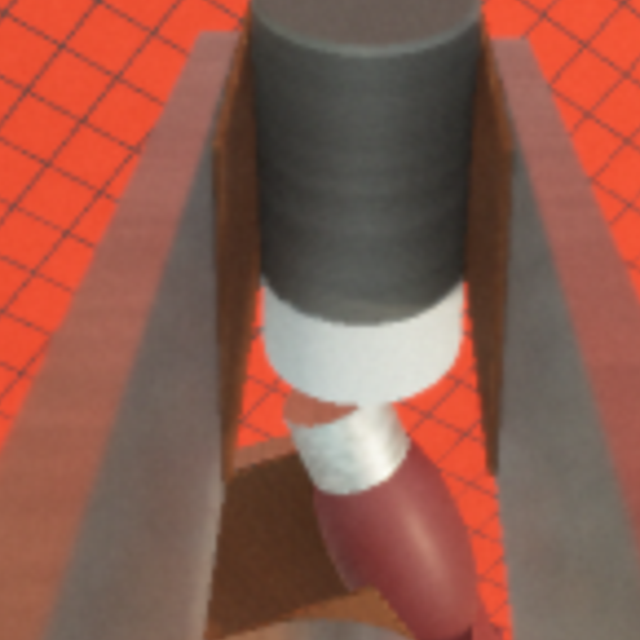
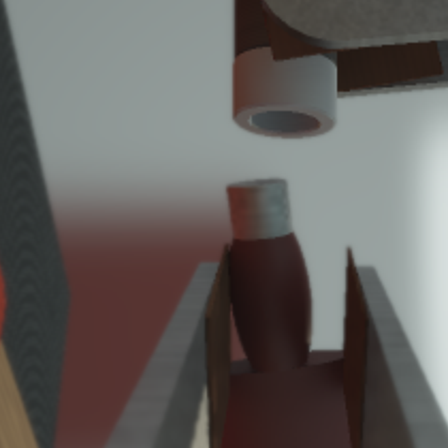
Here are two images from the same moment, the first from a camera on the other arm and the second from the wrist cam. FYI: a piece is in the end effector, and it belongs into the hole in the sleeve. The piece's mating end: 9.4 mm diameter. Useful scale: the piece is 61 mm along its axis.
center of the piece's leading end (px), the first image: [330, 392]
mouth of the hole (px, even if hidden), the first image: [362, 338]
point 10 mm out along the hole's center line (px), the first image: [361, 422]
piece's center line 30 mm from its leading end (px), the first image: [436, 619]
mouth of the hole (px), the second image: [284, 123]
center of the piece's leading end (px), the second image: [256, 182]
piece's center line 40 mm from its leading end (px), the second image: [287, 420]
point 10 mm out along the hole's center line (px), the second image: [284, 185]
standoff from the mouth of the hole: 10 mm
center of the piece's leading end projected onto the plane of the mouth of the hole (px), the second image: [257, 115]
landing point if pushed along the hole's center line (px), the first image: [329, 305]
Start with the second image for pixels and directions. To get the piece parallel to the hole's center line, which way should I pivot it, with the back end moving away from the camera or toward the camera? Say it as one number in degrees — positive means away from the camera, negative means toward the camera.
-20
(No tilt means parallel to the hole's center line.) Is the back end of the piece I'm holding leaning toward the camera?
No.
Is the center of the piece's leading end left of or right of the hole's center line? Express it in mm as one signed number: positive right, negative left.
-4
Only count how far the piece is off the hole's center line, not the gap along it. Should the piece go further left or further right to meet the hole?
right
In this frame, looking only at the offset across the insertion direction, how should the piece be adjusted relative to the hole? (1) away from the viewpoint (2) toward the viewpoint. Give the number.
1
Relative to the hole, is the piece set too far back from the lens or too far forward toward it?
Too far forward toward the lens, 3 mm.
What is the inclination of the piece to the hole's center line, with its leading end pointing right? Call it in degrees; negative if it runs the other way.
-8
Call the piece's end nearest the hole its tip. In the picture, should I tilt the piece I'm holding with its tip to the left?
No
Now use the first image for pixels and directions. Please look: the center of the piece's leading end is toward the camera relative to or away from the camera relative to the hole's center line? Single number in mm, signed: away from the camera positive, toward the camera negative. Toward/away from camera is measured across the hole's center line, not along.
4
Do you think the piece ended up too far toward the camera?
No
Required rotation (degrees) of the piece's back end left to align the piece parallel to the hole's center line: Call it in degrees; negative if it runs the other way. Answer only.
20
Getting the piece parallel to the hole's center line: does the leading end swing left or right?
right
